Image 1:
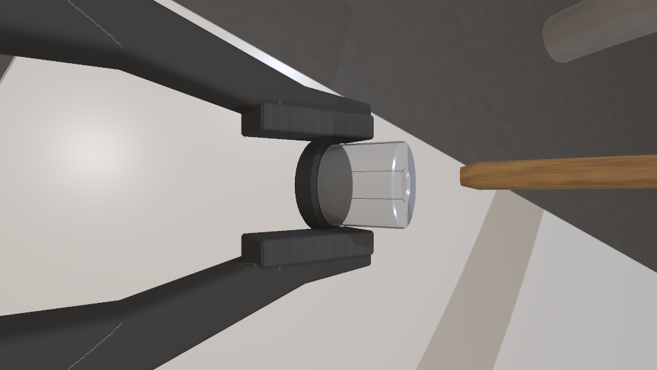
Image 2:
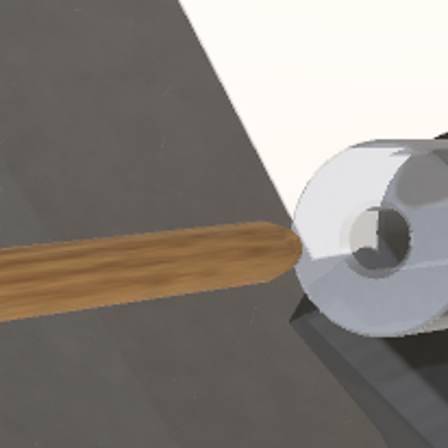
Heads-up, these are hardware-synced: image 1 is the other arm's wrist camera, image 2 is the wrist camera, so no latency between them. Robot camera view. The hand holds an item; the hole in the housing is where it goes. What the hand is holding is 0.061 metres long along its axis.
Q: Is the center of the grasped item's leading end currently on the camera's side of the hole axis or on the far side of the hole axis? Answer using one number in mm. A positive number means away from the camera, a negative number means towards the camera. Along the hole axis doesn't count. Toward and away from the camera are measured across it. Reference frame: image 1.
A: +1

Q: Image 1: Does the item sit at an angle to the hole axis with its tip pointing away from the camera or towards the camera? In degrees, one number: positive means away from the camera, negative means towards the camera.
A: +1

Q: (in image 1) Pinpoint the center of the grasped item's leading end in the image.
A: x=461, y=176

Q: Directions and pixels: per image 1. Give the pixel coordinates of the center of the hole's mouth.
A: x=405, y=184

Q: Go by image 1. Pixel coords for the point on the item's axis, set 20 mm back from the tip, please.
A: x=567, y=173

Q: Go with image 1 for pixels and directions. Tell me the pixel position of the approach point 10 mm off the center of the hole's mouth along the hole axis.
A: x=449, y=184

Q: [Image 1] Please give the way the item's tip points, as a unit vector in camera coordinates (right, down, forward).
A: [-0.88, 0.02, 0.47]

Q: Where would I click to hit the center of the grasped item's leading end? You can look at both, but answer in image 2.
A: x=284, y=248

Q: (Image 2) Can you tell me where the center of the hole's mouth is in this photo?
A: x=375, y=239

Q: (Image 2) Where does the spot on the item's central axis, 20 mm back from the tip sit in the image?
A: x=146, y=266

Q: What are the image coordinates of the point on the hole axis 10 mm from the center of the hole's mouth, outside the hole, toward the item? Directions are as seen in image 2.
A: x=316, y=244

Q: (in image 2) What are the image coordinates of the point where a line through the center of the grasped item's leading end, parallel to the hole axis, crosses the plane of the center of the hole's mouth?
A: x=357, y=242

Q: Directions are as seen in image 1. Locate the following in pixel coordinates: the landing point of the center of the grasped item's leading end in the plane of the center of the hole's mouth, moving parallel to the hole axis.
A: x=406, y=177
